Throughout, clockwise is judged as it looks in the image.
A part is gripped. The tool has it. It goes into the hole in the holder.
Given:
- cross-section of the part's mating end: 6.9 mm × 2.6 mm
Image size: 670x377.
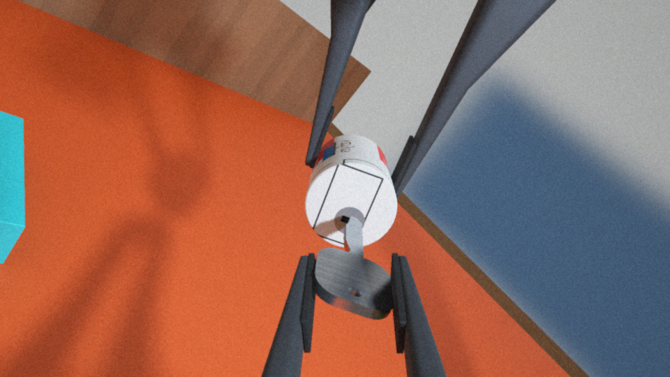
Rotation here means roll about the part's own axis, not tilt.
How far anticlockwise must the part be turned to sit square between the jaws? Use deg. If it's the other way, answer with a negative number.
23
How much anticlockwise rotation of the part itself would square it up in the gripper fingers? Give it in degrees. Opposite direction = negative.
23
